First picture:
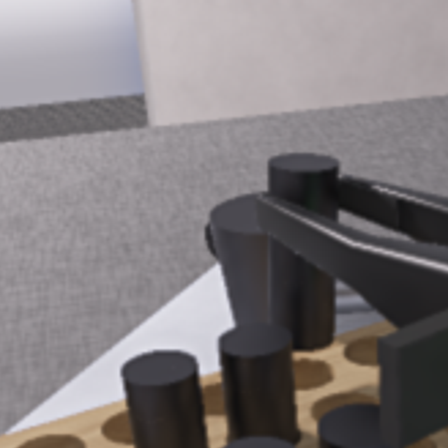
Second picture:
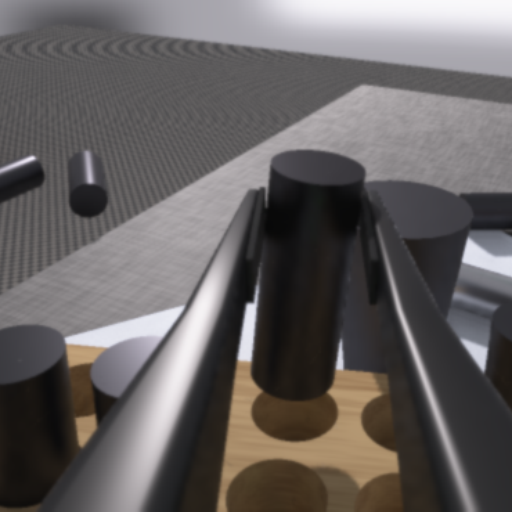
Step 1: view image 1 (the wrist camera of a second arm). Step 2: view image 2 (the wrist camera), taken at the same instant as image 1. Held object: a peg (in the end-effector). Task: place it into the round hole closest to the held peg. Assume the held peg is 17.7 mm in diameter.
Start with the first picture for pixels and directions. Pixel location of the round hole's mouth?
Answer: x=301, y=374
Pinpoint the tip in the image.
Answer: x=301, y=339
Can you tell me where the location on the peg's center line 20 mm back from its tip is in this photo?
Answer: x=302, y=266
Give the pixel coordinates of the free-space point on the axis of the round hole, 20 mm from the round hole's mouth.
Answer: x=297, y=306
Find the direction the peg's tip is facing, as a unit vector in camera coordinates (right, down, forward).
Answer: [-0.01, 0.86, 0.51]
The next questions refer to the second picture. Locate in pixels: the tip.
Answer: x=292, y=372
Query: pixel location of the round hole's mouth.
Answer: x=294, y=410
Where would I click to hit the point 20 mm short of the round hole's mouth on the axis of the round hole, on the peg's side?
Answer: x=296, y=332
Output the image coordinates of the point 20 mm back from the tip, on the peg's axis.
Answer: x=302, y=290
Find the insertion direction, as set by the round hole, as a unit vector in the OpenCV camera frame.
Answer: [-0.02, 0.93, 0.37]
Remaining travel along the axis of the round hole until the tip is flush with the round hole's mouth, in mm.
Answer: 11.5 mm
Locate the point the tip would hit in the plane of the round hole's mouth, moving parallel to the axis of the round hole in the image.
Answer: x=291, y=416
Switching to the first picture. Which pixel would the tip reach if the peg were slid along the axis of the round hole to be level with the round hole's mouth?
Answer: x=304, y=377
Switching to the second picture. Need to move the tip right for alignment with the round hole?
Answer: yes
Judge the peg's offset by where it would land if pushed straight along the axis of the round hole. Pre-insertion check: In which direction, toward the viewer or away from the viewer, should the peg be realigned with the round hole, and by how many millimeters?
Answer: Away from the viewer, 2.1 mm
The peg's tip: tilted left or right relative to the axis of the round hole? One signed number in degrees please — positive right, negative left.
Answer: -5
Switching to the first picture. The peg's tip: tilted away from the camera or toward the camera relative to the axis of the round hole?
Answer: toward
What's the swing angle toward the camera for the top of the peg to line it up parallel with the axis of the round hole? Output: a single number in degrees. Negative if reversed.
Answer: 3
